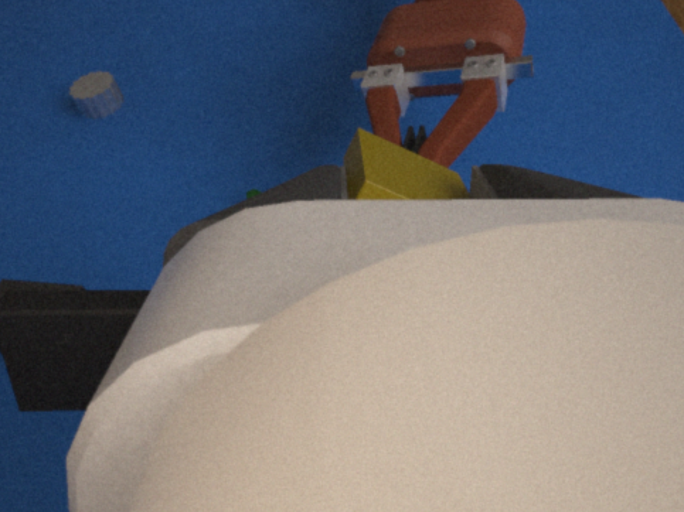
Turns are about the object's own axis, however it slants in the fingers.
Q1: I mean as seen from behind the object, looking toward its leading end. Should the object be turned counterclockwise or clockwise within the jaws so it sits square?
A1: Counterclockwise
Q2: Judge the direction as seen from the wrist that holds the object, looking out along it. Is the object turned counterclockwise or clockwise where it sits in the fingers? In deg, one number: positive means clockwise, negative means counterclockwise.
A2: 25
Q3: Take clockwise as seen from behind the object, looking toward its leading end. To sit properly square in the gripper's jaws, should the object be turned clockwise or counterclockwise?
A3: Counterclockwise
